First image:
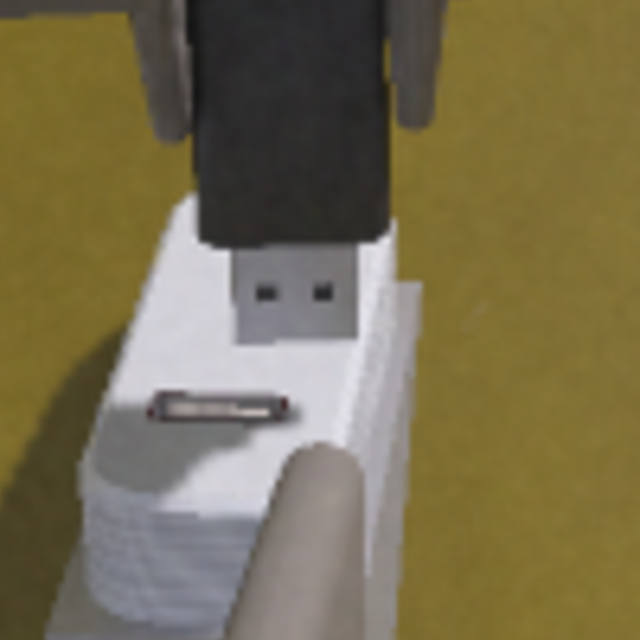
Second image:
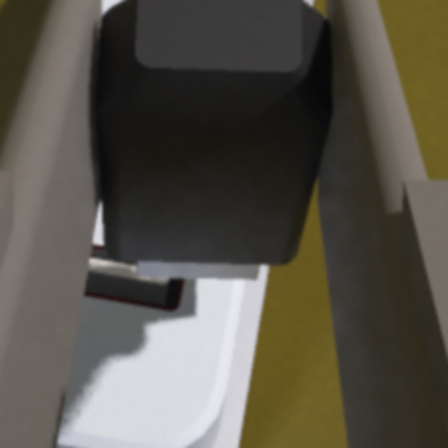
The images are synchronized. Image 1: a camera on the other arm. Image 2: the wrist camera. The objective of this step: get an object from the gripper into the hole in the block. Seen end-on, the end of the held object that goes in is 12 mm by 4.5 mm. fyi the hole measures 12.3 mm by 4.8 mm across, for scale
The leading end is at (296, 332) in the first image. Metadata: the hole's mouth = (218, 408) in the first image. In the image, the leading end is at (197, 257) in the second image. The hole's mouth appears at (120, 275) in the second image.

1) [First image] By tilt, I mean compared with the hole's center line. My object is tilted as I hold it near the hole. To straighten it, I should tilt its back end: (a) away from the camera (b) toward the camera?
a

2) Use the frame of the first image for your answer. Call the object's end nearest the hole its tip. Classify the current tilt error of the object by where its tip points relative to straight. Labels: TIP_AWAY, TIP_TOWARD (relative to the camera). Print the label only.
TIP_AWAY

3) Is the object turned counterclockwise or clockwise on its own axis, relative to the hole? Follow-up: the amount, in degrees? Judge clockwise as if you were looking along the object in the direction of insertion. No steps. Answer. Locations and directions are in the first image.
counterclockwise, 9 degrees

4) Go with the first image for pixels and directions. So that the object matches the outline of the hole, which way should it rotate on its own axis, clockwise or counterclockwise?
clockwise

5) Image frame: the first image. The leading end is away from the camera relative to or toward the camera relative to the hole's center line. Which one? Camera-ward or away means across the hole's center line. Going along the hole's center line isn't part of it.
toward

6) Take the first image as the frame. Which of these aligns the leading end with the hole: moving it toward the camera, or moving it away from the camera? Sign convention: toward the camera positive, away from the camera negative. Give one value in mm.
-1.3
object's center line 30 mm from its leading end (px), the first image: (287, 48)
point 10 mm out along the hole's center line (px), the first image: (213, 317)
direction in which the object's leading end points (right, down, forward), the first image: [-0.04, 0.84, 0.54]
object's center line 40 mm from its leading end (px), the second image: (214, 80)
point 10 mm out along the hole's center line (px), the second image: (119, 237)
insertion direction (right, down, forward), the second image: [-0.06, 0.55, 0.83]
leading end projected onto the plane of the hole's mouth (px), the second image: (194, 290)
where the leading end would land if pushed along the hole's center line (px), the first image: (298, 411)

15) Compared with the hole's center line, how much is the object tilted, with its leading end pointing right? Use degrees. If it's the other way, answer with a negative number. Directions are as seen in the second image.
0
